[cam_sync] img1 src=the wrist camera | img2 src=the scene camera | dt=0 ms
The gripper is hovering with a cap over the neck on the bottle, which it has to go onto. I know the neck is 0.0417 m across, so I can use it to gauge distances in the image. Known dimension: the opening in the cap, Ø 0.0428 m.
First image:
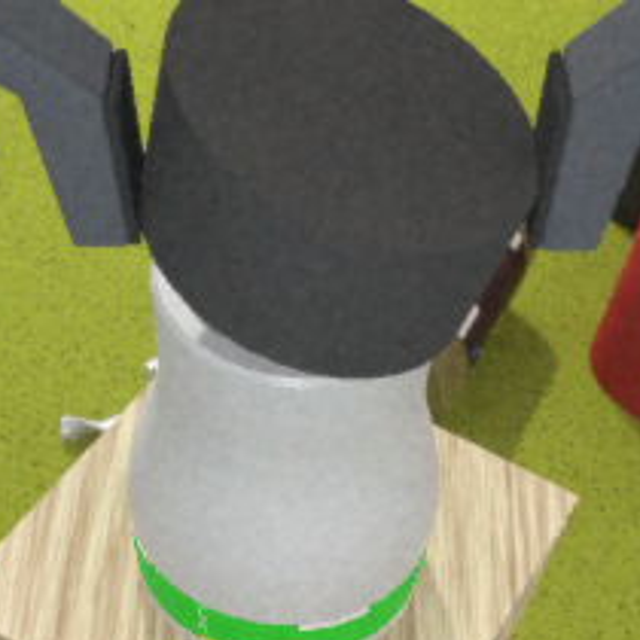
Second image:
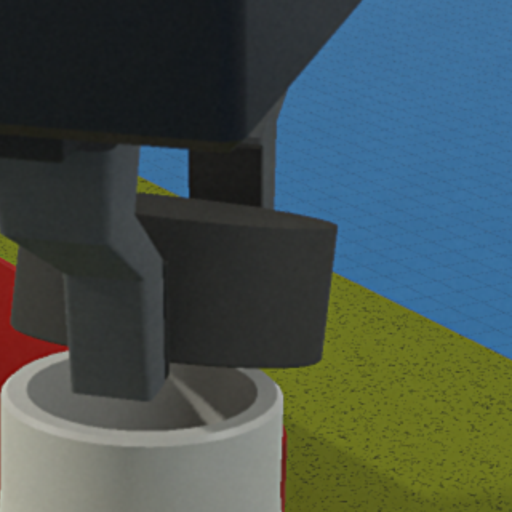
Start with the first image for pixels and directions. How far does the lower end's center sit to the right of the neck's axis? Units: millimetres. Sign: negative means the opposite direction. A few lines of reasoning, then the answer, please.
Lower end at [311, 242], neck at [299, 272]
Gap along the axis ≈ 7.4 mm
Pushed straight on, it lands at [307, 288]
Its miss has a component of 9.1 px right
Scale that way ≈ 7.15 px/mm
Offset = 9.1 / 7.15 = 1.3 mm
So: 1.3

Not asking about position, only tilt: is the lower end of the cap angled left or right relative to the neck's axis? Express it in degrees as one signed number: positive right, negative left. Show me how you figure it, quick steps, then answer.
Lower end at [311, 242]
10 mm back along its center line: [335, 176]
If it were straight, that would be at [317, 170]
The difference has a component of 18.6 px right
At about 8.1 px/mm, that's 18.6 / 8.1 = 2.3 mm
Its back end leans asin(2.3 / 10) = 13° that way, so its lower end points left
So: -13

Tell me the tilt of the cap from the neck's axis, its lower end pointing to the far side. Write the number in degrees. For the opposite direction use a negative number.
1

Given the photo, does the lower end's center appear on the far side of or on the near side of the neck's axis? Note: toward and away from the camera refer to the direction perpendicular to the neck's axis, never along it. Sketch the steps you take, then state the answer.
The first image: lower end at [311, 242], neck at [299, 272]
The second image: lower end at [165, 341], neck at [142, 389]
Let g be the gap along the axis, d the offset away from the first image's camera, and s the offset to the right in the first image
s ≈ 1.3 mm
In the first image it looks 3.8 mm out along the axis: 0.77 g + 0.63 d = 3.8
In the second image it looks 3.4 mm across the axis (right is positive): -0.95 d + 0.32 s = 3.4
Solving: g = 7.5 mm, d = -3.1 mm
So: Near side
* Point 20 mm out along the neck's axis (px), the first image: [309, 133]
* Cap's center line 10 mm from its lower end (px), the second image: [173, 274]
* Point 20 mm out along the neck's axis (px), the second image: [144, 259]
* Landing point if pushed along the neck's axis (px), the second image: [164, 389]
